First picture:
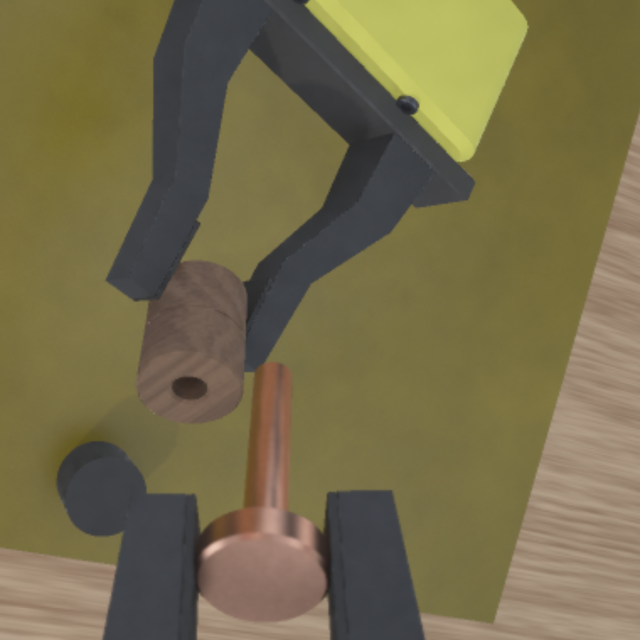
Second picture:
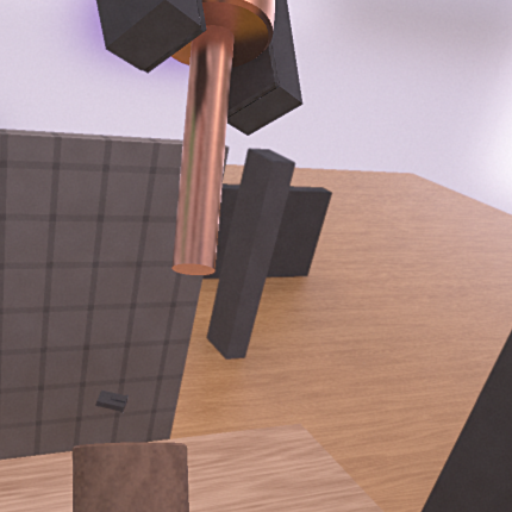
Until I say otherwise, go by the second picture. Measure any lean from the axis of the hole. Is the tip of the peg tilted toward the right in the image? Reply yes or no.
no
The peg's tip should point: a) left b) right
b
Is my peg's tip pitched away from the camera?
Yes.
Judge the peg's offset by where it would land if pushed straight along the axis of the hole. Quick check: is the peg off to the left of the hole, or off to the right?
It's off to the right.
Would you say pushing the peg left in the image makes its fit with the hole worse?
No
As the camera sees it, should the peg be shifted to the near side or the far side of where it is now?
the far side
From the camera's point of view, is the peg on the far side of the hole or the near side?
The near side
